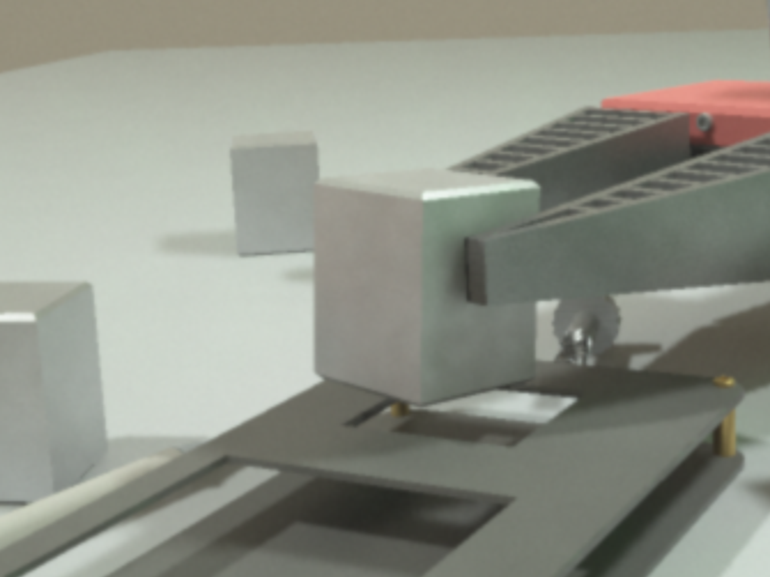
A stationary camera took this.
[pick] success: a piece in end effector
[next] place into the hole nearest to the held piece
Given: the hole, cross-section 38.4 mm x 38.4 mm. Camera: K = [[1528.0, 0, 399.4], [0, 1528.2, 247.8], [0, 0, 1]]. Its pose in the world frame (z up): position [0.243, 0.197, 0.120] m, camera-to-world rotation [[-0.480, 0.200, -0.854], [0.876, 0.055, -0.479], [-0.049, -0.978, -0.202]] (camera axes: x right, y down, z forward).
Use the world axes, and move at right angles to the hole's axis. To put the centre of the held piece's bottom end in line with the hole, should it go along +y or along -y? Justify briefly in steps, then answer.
Move right ≈ 9.0 mm, along [-0.47, 0.88, 0.00]
Move farther from the camera ≈ 3.5 mm, along [-0.88, -0.47, 0.00]
y: 9.0 × 0.88 + 3.5 × -0.47 = 6.3 mm
Final answer: +y
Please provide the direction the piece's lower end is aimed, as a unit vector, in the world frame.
[0.06, -0.03, -1.00]
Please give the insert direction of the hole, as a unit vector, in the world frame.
[0.00, 0.00, -1.00]
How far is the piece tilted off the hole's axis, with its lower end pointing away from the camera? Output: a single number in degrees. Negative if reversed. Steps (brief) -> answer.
If it were straight, the piece would be seen about 73° from end-on
It's seen about 76° from end-on
Its tail end leans 76 - 73 = 3° farther from the camera, so its lower end points closer to the camera
Final answer: -3
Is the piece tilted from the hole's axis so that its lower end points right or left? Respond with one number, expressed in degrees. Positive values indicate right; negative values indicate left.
-3
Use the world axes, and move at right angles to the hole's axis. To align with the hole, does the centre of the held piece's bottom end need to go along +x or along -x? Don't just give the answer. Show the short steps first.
Move right ≈ 9.0 mm, along [-0.47, 0.88, 0.00]
Move farther from the camera ≈ 3.5 mm, along [-0.88, -0.47, 0.00]
x: 9.0 × -0.47 + 3.5 × -0.88 = -7.3 mm
Final answer: -x
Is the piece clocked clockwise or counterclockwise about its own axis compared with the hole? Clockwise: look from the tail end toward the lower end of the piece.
Clockwise
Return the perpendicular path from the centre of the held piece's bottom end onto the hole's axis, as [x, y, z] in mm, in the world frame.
[-7.3, 6.4, 0.0]
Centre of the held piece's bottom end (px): [424, 380]
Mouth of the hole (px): [467, 407]
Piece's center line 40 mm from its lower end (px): [426, 196]
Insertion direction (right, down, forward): [0.05, 0.98, 0.20]
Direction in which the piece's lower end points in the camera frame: [-0.01, 0.99, 0.16]
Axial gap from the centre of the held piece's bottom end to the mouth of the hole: 7.7 mm
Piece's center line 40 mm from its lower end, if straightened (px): [415, 197]
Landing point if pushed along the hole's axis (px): [425, 414]
